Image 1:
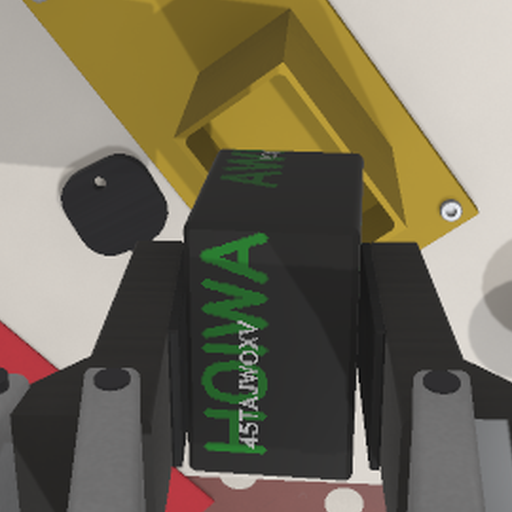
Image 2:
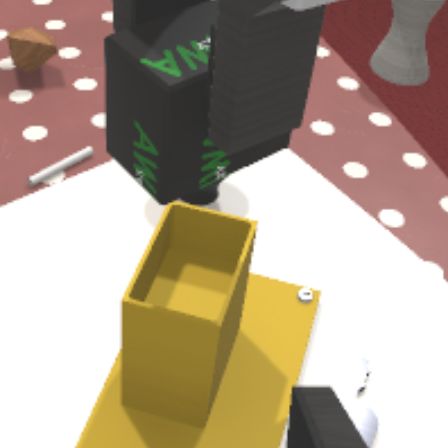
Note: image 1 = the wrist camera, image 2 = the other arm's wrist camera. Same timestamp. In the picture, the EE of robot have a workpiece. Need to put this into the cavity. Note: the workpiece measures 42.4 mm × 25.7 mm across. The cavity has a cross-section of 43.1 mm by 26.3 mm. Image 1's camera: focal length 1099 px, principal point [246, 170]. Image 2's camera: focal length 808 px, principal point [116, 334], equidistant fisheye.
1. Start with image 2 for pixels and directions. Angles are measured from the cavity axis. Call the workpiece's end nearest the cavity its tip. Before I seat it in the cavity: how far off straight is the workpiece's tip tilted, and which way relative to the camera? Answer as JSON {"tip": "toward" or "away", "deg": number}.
{"tip": "away", "deg": 3}

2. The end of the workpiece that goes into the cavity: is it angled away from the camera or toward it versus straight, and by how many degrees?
Away from the camera, 3°

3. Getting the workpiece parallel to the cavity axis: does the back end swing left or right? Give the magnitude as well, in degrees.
1 deg left

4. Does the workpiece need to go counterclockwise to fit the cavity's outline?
Yes

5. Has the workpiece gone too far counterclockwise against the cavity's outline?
No

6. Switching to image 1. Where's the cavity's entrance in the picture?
[291, 183]

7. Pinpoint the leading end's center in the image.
[289, 261]

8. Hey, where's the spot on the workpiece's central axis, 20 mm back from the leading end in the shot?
[279, 309]

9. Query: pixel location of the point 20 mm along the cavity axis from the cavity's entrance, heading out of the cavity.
[288, 220]

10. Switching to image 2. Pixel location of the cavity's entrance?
[193, 258]

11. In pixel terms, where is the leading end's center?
[198, 149]

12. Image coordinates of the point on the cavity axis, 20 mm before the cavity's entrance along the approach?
[197, 208]

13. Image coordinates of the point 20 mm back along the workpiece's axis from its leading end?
[204, 89]

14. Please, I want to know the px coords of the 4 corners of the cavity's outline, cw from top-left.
[172, 203], [252, 223], [216, 321], [127, 297]

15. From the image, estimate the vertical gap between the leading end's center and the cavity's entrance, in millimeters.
41

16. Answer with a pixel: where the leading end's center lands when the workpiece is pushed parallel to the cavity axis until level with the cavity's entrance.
[189, 258]

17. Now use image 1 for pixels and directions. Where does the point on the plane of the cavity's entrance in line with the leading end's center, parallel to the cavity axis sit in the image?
[294, 179]

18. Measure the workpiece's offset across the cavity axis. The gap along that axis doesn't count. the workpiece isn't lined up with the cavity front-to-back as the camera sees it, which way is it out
forward, toward the camera

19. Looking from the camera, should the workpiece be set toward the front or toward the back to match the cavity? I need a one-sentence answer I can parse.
It should be set toward the back.
